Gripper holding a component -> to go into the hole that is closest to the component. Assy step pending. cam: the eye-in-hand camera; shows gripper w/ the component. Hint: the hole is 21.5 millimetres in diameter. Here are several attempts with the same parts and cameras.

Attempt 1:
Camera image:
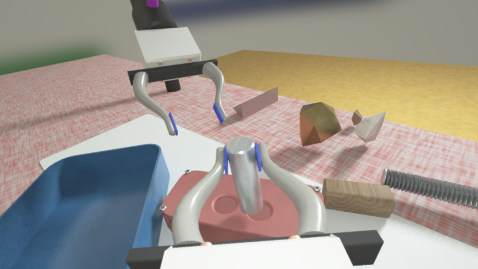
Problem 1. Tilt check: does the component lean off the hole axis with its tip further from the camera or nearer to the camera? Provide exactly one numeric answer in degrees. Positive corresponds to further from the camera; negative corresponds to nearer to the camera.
0

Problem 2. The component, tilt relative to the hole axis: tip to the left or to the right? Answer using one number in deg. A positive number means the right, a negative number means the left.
+4

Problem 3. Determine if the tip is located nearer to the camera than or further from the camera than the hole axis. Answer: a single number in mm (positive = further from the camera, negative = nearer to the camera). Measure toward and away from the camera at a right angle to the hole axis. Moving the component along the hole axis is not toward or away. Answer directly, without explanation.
-3.1
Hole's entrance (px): (258, 209)
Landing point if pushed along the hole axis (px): (251, 212)
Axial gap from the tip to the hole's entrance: 8.8 mm

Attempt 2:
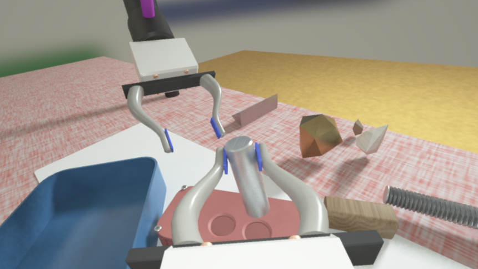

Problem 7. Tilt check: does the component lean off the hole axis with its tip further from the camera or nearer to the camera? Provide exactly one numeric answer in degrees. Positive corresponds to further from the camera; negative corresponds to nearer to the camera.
-5

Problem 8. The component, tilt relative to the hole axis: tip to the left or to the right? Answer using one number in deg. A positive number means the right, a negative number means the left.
+10

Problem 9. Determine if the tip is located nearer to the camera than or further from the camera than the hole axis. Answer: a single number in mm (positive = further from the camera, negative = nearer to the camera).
+6.8
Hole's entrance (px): (256, 231)
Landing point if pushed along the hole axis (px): (258, 224)
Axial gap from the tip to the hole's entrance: 20.4 mm

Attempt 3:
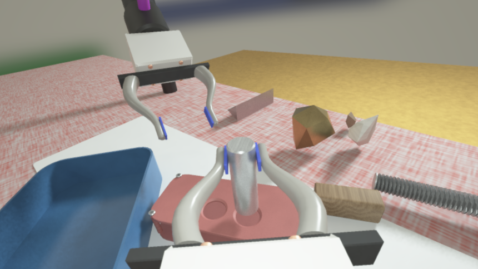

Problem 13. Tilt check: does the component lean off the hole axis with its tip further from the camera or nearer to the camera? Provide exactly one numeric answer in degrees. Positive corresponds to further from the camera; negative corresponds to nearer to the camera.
0

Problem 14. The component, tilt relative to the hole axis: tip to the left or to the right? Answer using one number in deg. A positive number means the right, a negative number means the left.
0

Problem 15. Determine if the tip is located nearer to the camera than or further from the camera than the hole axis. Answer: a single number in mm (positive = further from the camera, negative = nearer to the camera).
0.0
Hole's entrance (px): (247, 214)
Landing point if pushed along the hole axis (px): (247, 214)
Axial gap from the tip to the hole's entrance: 10.7 mm

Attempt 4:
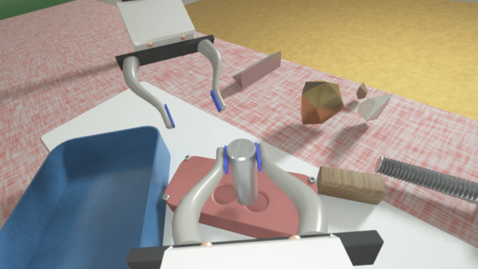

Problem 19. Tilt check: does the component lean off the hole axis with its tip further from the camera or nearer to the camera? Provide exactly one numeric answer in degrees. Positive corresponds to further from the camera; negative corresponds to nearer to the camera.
-1

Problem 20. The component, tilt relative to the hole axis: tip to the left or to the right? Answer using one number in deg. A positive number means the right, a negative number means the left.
0

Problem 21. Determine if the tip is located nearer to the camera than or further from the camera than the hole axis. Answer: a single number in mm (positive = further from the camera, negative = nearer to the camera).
-0.8
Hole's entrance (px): (255, 200)
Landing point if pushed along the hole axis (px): (247, 201)
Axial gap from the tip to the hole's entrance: 11.4 mm
